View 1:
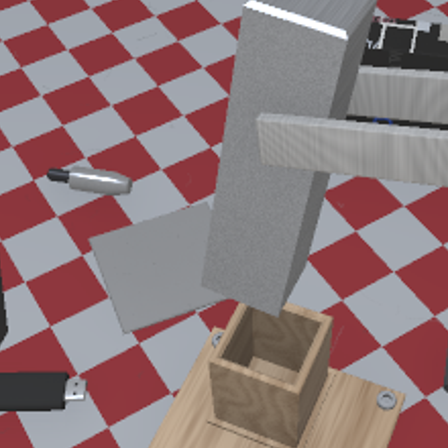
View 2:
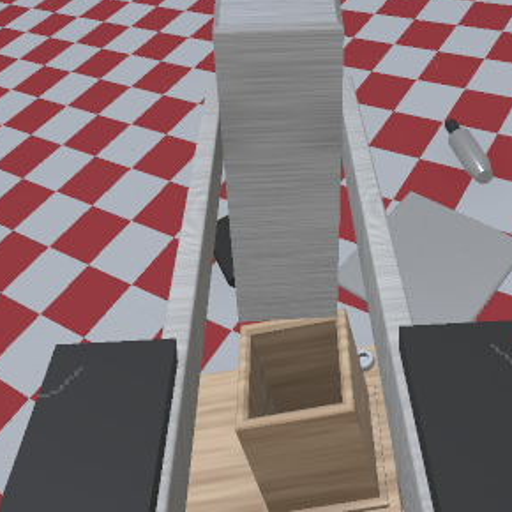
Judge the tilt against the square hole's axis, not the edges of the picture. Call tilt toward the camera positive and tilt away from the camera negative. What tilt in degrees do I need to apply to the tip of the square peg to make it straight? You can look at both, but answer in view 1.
-8°
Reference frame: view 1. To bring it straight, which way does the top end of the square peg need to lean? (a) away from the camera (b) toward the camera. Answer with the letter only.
b
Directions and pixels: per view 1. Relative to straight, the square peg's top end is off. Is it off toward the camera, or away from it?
away
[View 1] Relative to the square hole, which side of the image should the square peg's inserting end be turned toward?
Right
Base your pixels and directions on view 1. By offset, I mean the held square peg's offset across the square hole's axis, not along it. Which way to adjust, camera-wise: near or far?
Near.
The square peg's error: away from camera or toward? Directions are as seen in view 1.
Away from the camera.
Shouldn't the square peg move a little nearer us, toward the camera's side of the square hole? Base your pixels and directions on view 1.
Yes
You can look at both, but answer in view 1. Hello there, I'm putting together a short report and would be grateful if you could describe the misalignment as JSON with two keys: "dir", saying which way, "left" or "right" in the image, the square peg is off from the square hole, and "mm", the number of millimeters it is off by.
{"dir": "left", "mm": 5.1}
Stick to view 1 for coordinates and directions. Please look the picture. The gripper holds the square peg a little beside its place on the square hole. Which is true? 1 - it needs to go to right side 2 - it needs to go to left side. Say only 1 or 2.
1
